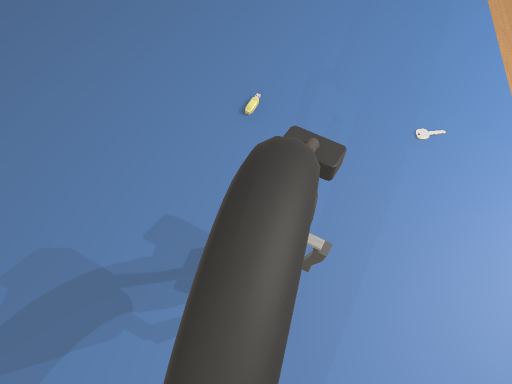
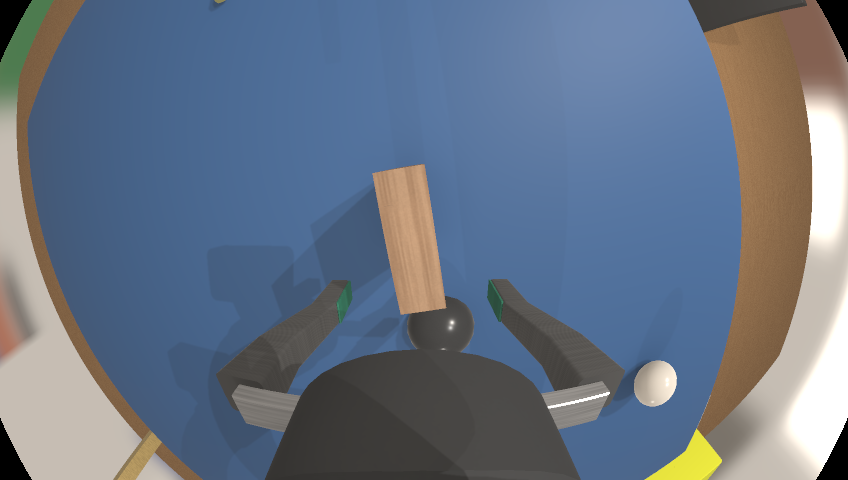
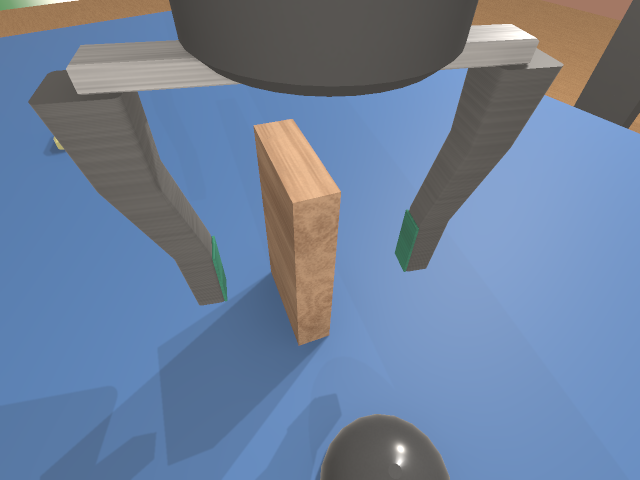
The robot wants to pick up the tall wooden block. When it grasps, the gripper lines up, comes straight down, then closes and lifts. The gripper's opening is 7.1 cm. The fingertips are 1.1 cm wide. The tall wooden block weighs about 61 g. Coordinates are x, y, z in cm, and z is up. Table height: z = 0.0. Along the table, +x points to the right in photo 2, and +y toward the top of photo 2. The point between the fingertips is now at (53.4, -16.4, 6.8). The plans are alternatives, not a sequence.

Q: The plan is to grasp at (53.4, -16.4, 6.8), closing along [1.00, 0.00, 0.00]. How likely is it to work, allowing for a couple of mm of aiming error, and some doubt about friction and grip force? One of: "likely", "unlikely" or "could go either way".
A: unlikely

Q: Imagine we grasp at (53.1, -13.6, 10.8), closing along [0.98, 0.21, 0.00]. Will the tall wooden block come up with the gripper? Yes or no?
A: No

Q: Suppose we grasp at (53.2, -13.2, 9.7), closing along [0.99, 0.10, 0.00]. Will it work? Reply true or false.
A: true

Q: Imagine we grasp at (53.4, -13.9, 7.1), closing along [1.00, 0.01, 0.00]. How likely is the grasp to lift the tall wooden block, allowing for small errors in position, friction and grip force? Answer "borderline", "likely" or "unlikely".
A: likely

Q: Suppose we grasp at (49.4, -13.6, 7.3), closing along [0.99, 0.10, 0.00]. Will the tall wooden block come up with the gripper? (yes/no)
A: no

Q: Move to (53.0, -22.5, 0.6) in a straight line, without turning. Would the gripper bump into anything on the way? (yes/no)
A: yes

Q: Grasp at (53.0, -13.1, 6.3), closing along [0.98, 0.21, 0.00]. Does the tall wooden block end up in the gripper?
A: Yes

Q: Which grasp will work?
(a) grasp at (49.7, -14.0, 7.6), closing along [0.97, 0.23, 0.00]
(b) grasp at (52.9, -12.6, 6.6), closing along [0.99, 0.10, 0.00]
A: (b)

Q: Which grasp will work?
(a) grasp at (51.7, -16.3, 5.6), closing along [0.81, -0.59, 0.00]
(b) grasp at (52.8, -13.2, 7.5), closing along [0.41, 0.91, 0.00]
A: (b)
